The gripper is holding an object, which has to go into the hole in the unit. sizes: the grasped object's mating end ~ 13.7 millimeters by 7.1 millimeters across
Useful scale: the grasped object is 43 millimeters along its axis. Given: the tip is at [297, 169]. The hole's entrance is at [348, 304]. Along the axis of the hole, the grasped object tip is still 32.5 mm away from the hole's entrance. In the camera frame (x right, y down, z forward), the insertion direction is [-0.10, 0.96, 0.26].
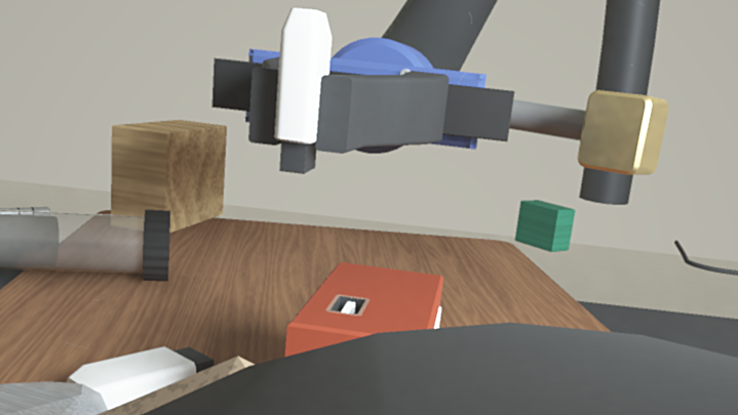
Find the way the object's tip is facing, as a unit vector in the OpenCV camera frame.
[-0.10, 0.96, 0.27]

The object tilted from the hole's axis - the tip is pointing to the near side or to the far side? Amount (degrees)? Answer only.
0°

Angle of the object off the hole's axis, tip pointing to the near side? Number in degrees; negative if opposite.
0

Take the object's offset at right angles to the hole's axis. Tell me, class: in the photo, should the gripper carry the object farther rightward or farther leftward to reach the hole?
It should carry it farther rightward.

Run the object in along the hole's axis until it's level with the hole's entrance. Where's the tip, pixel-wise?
[289, 279]

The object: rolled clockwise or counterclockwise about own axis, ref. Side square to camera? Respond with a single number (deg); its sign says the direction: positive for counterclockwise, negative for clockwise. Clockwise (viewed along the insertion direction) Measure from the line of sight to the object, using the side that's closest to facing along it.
-13

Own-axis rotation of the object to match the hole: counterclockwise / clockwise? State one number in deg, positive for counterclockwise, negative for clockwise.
0

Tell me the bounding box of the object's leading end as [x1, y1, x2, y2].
[279, 165, 315, 174]

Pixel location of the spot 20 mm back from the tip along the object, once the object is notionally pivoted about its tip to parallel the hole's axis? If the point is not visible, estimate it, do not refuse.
[303, 98]

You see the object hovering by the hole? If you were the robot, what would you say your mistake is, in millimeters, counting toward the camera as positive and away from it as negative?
-21 mm

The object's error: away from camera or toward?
Away from the camera.
